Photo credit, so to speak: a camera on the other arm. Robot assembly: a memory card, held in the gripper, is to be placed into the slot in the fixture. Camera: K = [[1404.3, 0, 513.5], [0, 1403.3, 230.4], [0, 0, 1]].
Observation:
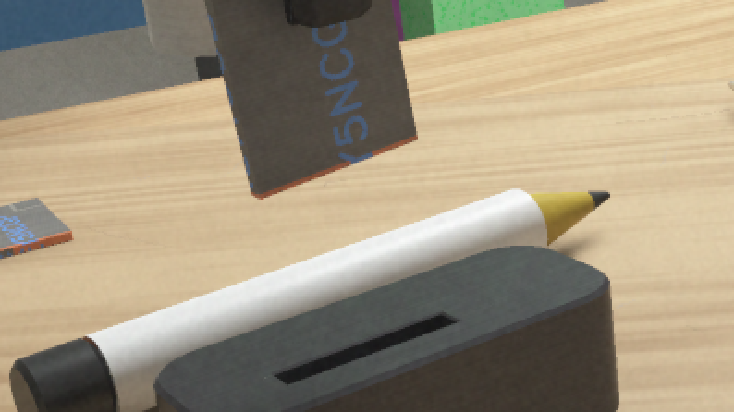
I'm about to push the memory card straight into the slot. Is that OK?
Not yet. Swing the memory card's top 4° right, pivoting on its lower end. Twist it 2° clockwise, as seen from its top. Then guide it straight in.
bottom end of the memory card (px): (337, 167)
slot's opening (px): (367, 346)
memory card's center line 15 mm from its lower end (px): (313, 55)
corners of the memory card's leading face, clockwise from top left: (252, 197), (409, 137), (418, 140), (260, 200)
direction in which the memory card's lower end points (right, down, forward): [0.16, 0.92, 0.37]
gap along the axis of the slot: 25.6 mm
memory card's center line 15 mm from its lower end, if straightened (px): (321, 54)
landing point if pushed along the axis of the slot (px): (364, 347)
